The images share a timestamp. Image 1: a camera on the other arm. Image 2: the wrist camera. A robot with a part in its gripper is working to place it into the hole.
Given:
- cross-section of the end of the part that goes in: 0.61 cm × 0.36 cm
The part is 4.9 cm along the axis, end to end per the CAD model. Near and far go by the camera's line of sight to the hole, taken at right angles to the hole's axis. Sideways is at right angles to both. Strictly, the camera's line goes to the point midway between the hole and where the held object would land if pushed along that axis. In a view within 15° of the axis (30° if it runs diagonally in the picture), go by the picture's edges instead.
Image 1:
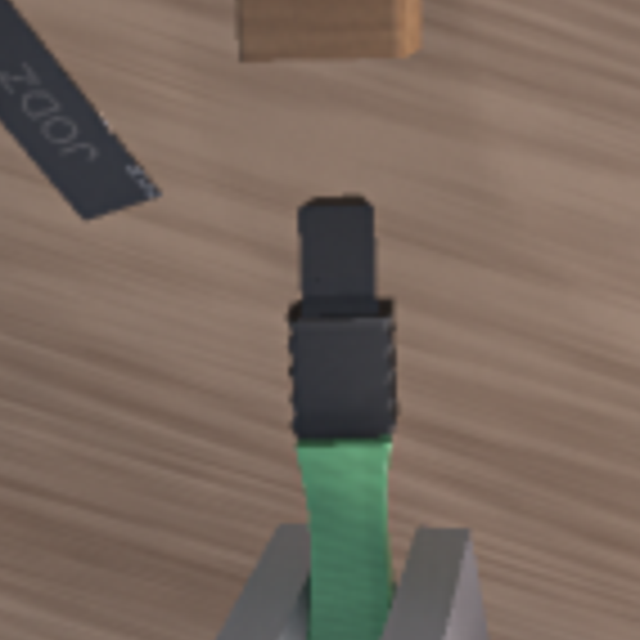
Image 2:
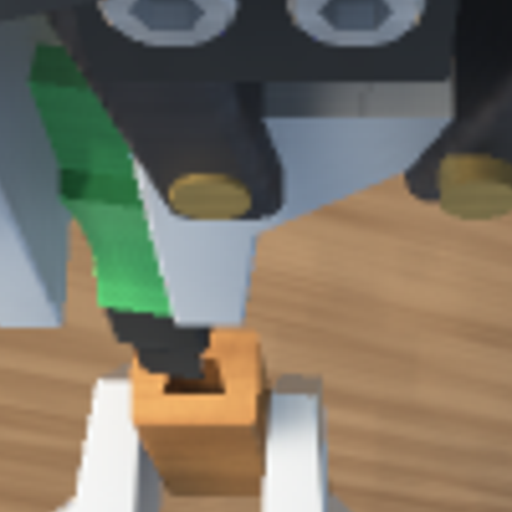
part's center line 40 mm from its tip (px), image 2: [113, 146]
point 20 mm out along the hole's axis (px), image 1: [345, 288]
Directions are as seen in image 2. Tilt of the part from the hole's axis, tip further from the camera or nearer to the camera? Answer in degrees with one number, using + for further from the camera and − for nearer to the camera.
-1.8
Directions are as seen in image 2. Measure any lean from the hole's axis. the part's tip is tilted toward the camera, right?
yes
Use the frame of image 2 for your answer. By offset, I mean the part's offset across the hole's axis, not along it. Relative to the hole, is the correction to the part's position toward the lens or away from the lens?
Away from the lens
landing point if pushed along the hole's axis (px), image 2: [191, 398]
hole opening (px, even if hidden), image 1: [334, 54]
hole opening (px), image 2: [194, 376]
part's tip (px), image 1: [337, 200]
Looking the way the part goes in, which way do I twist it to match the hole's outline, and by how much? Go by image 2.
Counterclockwise, 8.5°
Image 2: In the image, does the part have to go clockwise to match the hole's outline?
No.
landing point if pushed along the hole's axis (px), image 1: [330, 57]
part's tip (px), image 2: [176, 359]
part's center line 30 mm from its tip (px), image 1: [350, 541]
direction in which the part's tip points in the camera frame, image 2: [-0.01, 0.31, 0.95]
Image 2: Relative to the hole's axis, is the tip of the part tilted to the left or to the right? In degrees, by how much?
left, 1.8 deg
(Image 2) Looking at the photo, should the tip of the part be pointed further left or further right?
It should be pointed further right.
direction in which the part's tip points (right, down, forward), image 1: [-0.02, -0.99, -0.14]
